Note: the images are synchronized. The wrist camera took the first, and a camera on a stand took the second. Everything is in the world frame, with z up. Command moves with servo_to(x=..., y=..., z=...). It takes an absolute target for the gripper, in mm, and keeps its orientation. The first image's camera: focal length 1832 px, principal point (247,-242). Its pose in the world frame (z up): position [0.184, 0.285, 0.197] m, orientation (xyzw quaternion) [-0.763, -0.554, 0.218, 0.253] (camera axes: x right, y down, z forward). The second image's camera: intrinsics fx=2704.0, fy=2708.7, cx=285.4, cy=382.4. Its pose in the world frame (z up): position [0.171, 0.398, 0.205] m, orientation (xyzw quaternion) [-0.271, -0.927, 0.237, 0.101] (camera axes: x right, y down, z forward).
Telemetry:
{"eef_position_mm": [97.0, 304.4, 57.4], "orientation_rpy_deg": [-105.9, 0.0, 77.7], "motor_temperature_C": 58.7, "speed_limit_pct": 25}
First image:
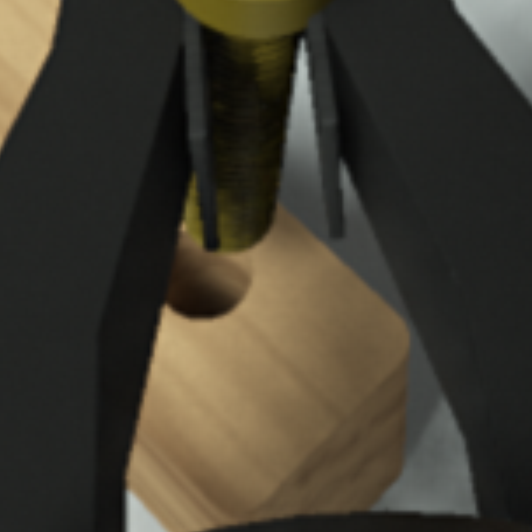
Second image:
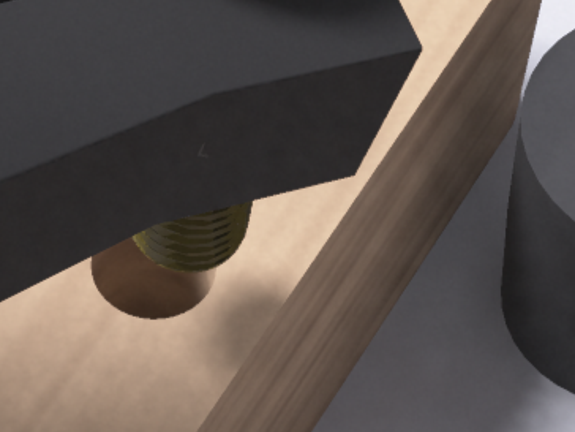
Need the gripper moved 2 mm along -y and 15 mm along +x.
servo_to(x=112.0, y=302.4, z=57.4)
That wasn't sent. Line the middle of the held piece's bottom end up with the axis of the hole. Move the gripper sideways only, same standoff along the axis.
servo_to(x=97.8, y=300.7, z=57.4)
